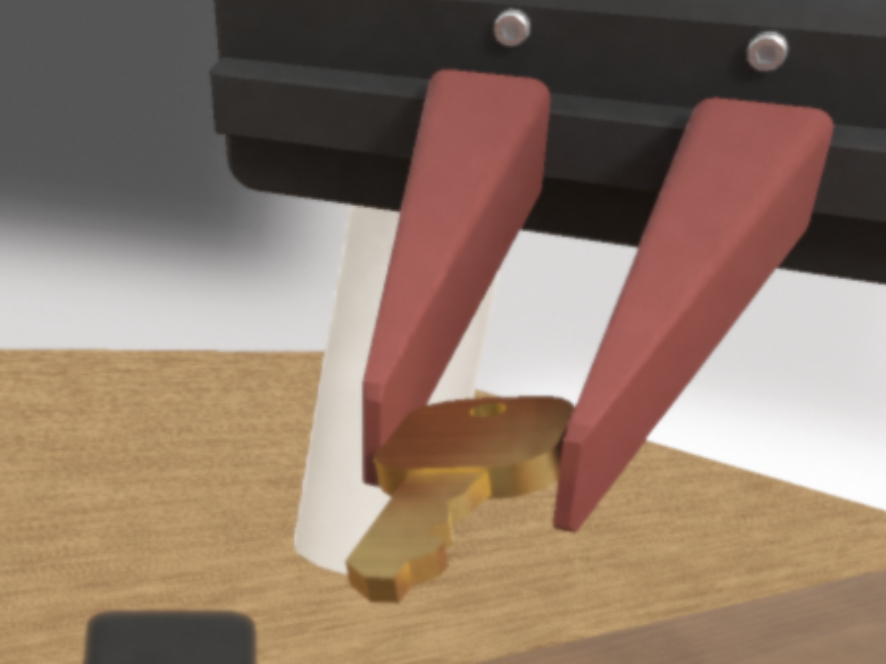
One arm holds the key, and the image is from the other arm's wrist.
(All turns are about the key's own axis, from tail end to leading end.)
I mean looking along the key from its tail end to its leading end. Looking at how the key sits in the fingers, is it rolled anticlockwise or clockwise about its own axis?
clockwise
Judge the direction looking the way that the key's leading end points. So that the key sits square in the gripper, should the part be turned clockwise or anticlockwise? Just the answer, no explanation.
anticlockwise
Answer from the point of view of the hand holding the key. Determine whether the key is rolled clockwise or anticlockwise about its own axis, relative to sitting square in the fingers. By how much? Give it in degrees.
15° clockwise
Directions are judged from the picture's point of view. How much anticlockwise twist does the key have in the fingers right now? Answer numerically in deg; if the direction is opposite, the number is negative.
15
